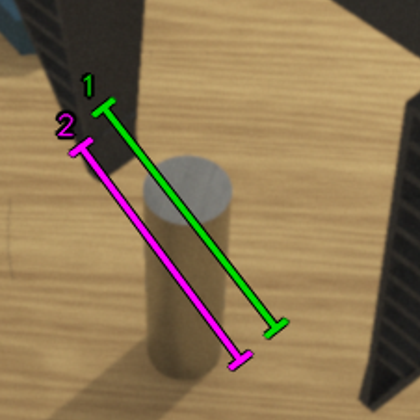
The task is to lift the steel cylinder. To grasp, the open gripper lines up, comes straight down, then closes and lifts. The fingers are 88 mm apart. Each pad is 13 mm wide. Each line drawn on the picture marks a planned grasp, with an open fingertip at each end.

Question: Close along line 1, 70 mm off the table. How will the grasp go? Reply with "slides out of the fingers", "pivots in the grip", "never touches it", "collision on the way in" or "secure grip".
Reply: secure grip
